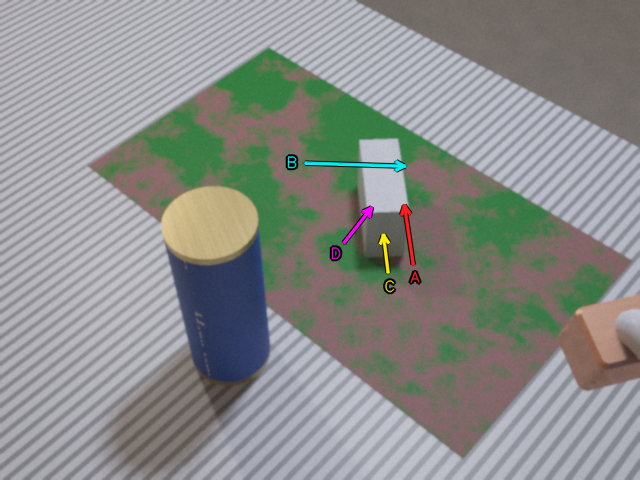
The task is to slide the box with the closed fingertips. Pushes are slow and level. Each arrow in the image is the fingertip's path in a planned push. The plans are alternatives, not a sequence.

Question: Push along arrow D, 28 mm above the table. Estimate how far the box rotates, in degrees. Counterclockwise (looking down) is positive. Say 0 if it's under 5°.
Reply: 10

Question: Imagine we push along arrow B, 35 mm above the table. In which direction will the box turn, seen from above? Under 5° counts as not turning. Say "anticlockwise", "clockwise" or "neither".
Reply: clockwise
